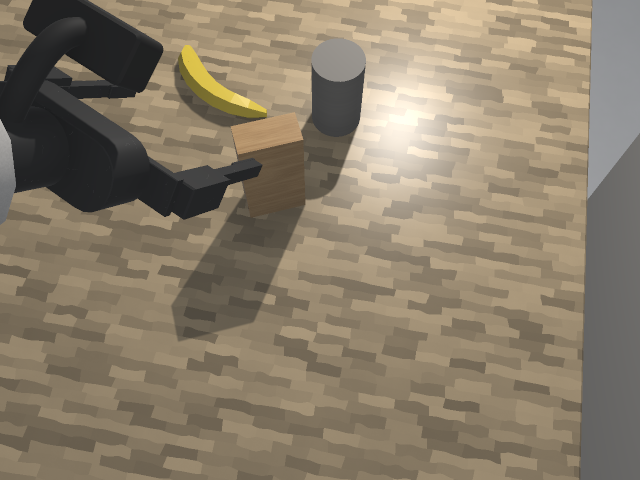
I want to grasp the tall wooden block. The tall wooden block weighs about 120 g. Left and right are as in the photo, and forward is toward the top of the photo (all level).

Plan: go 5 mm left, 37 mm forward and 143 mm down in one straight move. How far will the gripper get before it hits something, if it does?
All the way
